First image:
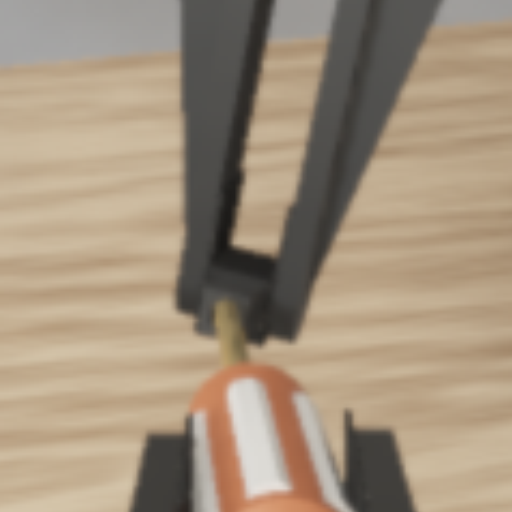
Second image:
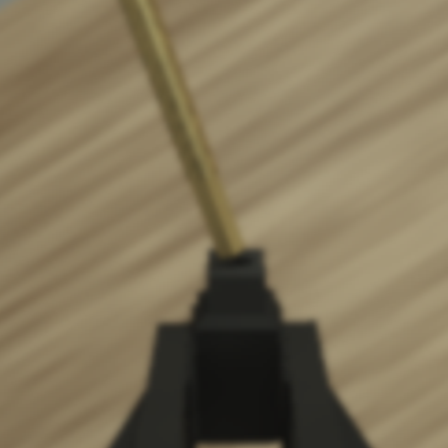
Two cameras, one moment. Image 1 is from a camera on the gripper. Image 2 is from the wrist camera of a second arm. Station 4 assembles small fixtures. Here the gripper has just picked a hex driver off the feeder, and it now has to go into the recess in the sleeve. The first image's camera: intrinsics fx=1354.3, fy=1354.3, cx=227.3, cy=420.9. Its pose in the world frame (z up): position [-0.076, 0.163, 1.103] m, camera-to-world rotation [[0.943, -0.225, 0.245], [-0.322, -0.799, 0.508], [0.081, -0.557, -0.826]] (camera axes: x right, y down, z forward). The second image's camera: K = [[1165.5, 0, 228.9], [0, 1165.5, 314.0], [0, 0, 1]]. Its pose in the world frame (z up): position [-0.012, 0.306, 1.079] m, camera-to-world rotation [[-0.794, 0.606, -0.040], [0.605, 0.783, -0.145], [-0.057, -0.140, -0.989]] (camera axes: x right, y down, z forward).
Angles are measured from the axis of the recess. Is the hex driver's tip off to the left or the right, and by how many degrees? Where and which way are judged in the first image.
The left, 17.7°
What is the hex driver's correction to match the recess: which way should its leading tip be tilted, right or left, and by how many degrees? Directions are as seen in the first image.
Right, 17.7 degrees
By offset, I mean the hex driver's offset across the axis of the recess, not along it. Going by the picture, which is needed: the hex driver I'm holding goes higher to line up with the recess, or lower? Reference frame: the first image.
lower
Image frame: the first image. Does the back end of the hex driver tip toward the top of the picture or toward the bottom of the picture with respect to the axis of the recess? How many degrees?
4.6° down
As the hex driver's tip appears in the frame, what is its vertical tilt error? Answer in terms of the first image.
Tip tilted up
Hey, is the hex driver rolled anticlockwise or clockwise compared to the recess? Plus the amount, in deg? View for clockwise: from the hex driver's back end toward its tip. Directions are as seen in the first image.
Unclear from this view: probably between 15.0° clockwise and 26.0° anticlockwise. I'd look again from closer, or from another side.
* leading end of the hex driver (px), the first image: [225, 310]
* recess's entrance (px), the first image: [222, 317]
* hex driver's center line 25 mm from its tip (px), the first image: [239, 371]
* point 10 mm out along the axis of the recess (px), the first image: [206, 334]
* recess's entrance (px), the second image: [235, 259]
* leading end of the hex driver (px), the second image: [231, 251]
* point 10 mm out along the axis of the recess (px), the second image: [234, 180]
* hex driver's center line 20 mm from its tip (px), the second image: [172, 95]
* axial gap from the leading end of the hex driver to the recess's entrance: 1.7 mm
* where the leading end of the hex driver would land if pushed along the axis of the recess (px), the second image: [231, 264]
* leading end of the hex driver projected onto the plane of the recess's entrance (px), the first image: [227, 307]
